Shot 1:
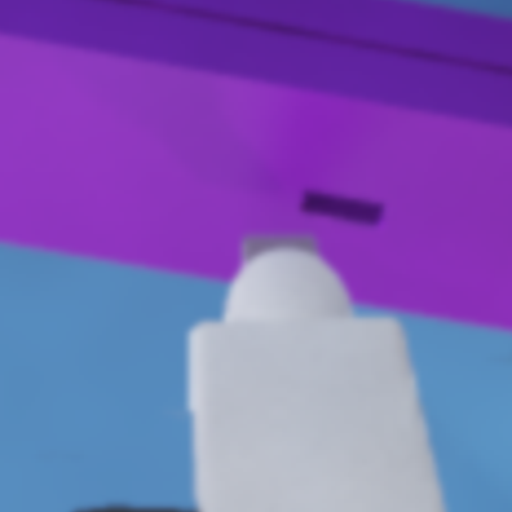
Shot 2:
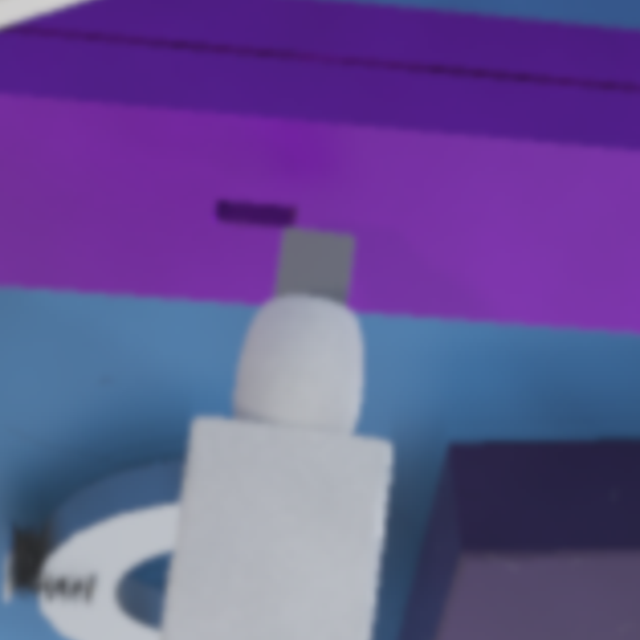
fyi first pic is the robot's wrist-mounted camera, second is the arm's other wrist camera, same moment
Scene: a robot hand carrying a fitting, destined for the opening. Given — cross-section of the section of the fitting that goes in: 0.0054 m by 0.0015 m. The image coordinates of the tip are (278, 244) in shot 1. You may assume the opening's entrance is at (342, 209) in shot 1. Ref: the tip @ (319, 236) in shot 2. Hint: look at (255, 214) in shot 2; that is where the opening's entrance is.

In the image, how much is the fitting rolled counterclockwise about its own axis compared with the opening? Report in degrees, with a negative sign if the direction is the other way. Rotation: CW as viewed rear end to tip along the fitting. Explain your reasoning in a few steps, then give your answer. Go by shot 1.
Across its tip, its midline runs from (243, 244) to (313, 243)
Matched to the opening, that would run from (243, 240) to (313, 247)
So it's rolled about 7° counterclockwise
=> 7
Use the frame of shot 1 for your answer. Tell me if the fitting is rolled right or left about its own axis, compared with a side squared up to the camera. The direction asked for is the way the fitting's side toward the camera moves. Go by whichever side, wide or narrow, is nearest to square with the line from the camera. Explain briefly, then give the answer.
Across its tip, its midline runs from (243, 244) to (313, 243)
Square to the camera, that would run from (243, 249) to (313, 239)
So it's rolled about 8° right
=> Right
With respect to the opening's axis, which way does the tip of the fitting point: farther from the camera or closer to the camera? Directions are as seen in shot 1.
Farther
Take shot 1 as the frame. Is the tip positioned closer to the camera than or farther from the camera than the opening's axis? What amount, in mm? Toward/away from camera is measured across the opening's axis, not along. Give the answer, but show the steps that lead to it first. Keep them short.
Shot 1: tip at (278, 244), opening at (342, 209)
Shot 2: tip at (319, 236), opening at (255, 214)
Let g be the gap along the axis, d the offset away from shot 1's camera, and s the offset to the right in shot 1
s ≈ -4.6 mm
In shot 1 it looks 3.2 mm out along the axis: 0.67 g + 0.74 d + 0.02 s = 3.2
In shot 2 it looks 1.9 mm out along the axis: 0.74 g - 0.67 d - 0.11 s = 1.9
Solving: g = 3.2 mm, d = 1.5 mm
=> Farther, 1.5 mm
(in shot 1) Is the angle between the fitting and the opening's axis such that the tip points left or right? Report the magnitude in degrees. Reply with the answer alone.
Left, 8°
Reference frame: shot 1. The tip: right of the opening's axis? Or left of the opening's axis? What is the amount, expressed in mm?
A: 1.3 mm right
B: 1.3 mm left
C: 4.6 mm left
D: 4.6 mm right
C
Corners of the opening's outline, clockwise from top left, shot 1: (305, 191), (384, 205), (379, 227), (301, 213)
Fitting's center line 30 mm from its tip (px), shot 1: (311, 486)
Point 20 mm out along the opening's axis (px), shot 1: (321, 401)
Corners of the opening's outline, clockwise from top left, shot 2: (218, 201), (297, 207), (291, 228), (213, 221)
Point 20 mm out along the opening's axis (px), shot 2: (267, 425)
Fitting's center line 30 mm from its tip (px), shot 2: (268, 610)
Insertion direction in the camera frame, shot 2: [-0.02, -0.88, 0.47]
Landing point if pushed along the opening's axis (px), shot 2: (316, 204)
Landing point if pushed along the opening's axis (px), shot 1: (282, 215)
